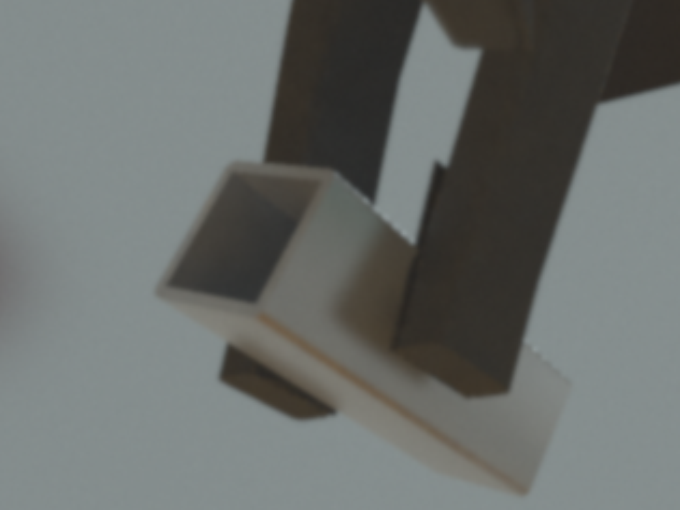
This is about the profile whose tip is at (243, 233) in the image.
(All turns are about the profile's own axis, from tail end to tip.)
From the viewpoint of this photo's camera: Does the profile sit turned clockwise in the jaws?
Yes

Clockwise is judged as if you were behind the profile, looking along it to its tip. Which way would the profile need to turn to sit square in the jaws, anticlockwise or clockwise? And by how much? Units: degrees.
15 deg clockwise

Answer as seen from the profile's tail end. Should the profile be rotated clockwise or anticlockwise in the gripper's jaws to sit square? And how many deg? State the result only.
15 deg clockwise

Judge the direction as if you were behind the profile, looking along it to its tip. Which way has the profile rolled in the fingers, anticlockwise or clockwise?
Anticlockwise
